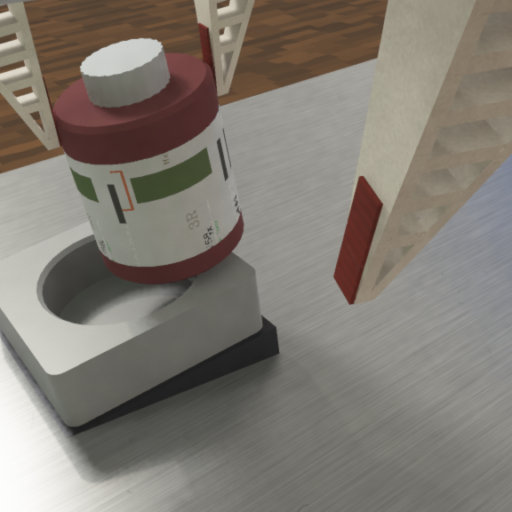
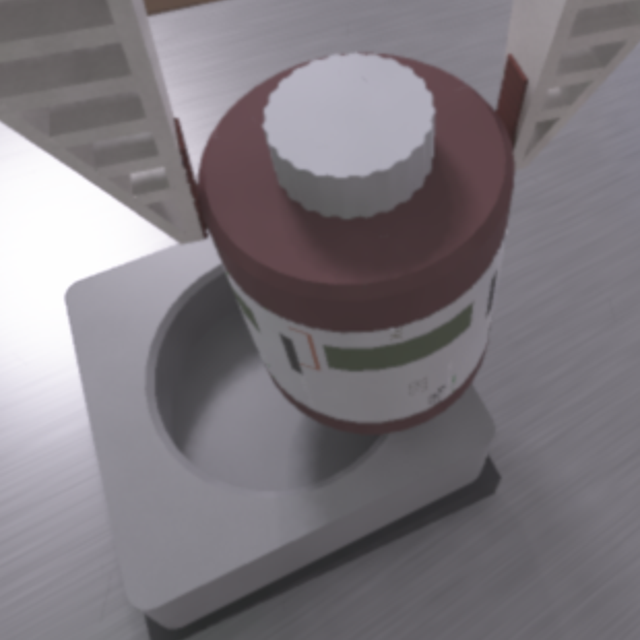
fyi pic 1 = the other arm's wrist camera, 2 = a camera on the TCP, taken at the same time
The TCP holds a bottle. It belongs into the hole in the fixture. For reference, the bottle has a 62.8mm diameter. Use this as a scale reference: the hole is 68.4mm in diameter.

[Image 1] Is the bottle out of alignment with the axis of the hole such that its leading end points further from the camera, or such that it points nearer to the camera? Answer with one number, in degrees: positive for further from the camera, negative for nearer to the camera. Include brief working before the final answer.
If it were straight, the bottle would be seen about 58° from end-on
It's seen about 57° from end-on
Its tail end leans 58 - 57 = 1° nearer to the camera, so its leading end points further from the camera
Answer: 1
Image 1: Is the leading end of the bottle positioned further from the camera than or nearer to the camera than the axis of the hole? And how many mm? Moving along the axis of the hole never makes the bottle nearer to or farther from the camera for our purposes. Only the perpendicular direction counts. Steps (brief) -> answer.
Image 1: leading end at [173, 241], hole at [118, 271]
Image 2: leading end at [373, 322], hole at [279, 357]
Let g be the gap along the axis, d the offset away from image 1's camera, and s the offset to the right in image 1
s ≈ 26.1 mm
In image 1 it looks 6.5 mm out along the axis: 0.83 g + 0.55 d - 0.03 s = 6.5
In image 2 it looks 3.0 mm out along the axis: 0.44 g + 0.88 d - 0.19 s = 3.0
Solving: g = 4.2 mm, d = 7.0 mm
Answer: 7.0 mm further
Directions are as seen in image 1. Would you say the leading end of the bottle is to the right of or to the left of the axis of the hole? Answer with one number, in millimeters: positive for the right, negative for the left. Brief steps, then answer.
Leading end at [173, 241], hole at [118, 271]
Gap along the axis ≈ 4.0 mm
Pushed straight in, it lands at [174, 249]
Its miss has a component of 60.1 px to the right
Scale that way ≈ 2.3 px/mm
Offset = 60.1 / 2.3 = 26.1 mm
Answer: 26.1
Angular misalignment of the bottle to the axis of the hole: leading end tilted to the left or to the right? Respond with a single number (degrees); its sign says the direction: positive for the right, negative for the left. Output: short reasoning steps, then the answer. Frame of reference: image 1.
Leading end at [173, 241]
50 mm back along its center line: [144, 138]
If it were straight, that would be at [151, 135]
The difference has a component of 7.8 px to the left
At about 2.54 px/mm, that's 7.8 / 2.54 = 3.1 mm
Its tail end leans asin(3.1 / 50) = 4° that way, so its leading end points to the right
Answer: 4
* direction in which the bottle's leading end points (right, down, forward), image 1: [0.24, 0.74, 0.62]
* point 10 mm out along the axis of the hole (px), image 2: [275, 340]
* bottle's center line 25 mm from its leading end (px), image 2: [367, 275]
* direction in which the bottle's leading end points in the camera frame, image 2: [0.07, 0.62, 0.78]
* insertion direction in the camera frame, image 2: [0.01, 0.64, 0.77]
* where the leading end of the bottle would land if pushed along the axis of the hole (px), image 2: [373, 329]
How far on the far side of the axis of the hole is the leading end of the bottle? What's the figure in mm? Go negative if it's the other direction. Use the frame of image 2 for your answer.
5.3
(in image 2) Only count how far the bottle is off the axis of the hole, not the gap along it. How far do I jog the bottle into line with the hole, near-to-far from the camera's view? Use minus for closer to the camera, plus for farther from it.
-5.3 mm
